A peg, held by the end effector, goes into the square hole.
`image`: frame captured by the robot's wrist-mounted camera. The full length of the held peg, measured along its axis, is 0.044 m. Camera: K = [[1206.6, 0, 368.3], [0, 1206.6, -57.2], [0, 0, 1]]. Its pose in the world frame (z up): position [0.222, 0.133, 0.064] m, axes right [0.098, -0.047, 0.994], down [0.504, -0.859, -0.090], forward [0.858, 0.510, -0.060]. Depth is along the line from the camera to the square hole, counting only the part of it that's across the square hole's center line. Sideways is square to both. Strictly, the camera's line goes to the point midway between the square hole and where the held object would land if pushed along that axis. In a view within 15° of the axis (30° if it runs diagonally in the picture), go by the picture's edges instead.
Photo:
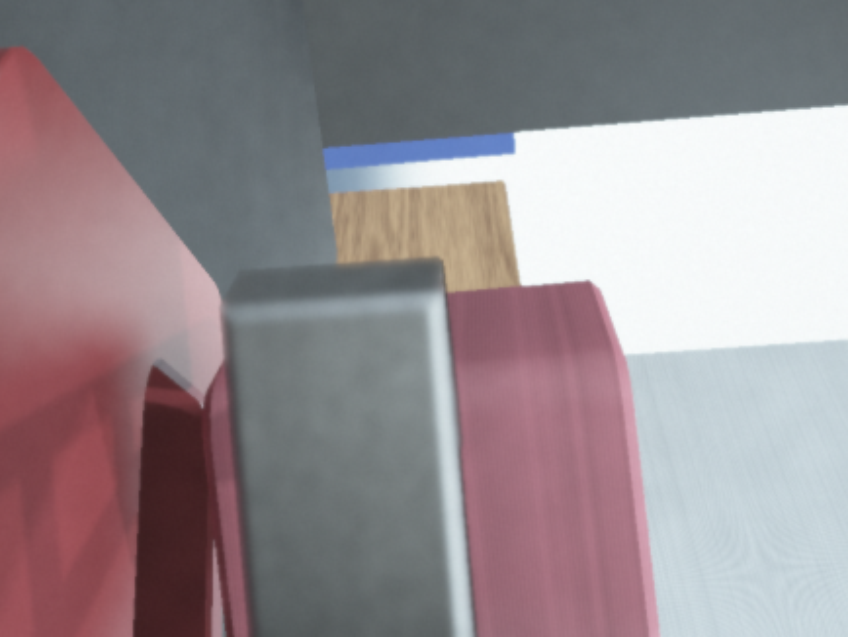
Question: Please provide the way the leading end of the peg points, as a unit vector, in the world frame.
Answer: [0.03, -0.01, -1.00]
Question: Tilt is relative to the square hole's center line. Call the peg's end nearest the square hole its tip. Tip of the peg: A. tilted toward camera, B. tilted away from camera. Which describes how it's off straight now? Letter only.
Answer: B
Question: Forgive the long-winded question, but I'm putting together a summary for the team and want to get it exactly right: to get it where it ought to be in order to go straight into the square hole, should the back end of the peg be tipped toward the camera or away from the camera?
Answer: Away
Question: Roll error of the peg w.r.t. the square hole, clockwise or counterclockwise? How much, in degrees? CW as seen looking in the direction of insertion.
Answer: Counterclockwise, 31 degrees
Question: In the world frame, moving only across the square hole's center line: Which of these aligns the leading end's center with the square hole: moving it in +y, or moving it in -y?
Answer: -y
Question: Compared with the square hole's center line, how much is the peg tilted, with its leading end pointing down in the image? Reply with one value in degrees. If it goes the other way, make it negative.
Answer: 1
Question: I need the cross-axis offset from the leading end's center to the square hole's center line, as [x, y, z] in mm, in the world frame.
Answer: [1.3, -6.3, 0.0]
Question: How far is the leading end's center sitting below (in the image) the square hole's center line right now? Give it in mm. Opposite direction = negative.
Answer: -6.4
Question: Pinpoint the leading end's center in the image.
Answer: (242, 480)
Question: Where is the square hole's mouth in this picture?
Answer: (179, 546)
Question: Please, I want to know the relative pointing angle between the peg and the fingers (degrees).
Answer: 88 degrees
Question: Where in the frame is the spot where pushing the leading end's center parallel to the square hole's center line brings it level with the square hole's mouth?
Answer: (178, 484)
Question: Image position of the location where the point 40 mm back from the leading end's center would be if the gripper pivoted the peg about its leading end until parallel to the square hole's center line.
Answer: (589, 458)
